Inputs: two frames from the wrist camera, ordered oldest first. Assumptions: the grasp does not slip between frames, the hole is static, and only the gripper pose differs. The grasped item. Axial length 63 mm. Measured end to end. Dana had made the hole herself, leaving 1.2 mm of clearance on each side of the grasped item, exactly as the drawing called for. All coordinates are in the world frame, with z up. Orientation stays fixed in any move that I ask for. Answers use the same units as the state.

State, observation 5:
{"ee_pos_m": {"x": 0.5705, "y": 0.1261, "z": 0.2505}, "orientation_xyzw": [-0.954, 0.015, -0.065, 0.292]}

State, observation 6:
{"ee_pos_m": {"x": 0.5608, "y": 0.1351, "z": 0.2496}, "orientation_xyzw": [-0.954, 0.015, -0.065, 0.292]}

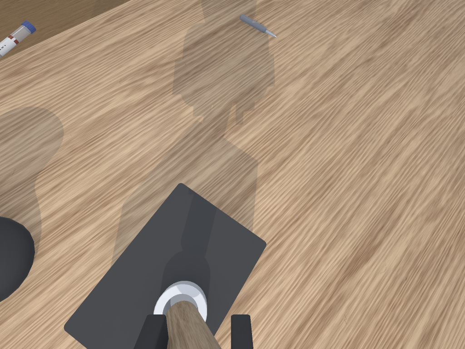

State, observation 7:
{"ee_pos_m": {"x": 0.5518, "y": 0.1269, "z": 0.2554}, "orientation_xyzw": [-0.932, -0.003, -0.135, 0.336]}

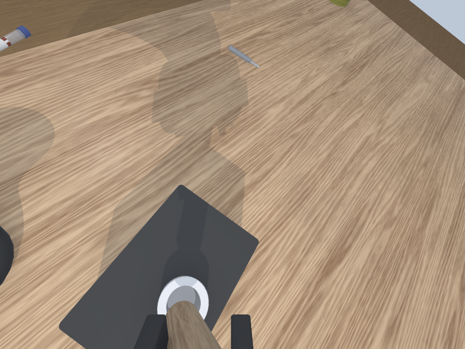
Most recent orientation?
[-0.932, -0.003, -0.135, 0.336]
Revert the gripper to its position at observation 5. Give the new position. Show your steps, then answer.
Now at {"x": 0.5518, "y": 0.1269, "z": 0.2554}
Move by {"x": 0.0187, "y": -0.0008, "z": -0.0049}
x: 0.5518 + 0.0187 = 0.5705
y: 0.1269 - 0.0008 = 0.1261
z: 0.2554 - 0.0049 = 0.2505
=> {"x": 0.5705, "y": 0.1261, "z": 0.2505}
